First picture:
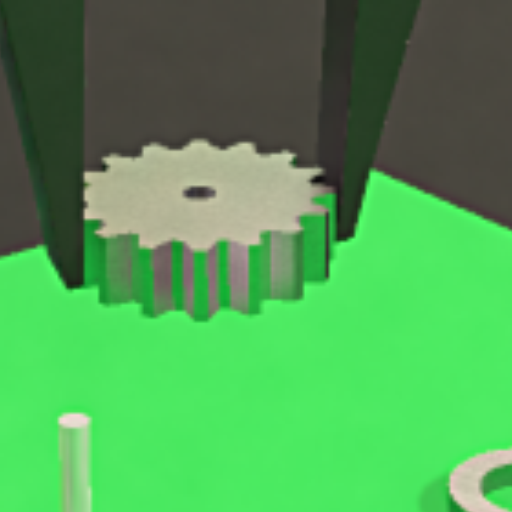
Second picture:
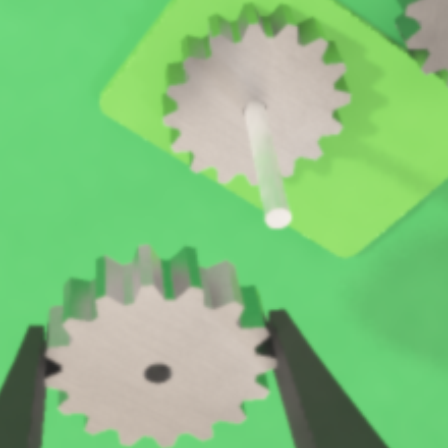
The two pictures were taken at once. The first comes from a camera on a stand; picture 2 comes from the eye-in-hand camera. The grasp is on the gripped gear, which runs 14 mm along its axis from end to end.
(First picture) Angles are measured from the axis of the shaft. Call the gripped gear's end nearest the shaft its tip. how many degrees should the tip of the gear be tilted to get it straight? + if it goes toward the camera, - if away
+2°
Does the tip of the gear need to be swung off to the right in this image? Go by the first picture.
No.
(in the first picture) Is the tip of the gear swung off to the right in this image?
Yes.
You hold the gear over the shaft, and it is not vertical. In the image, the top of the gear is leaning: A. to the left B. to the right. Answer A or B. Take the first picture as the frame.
A
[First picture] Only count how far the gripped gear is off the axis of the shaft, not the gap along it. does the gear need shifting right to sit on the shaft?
no
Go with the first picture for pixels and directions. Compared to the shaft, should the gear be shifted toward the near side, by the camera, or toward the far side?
Toward the near side, 22.6 mm.
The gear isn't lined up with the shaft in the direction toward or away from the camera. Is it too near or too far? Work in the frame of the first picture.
Too far
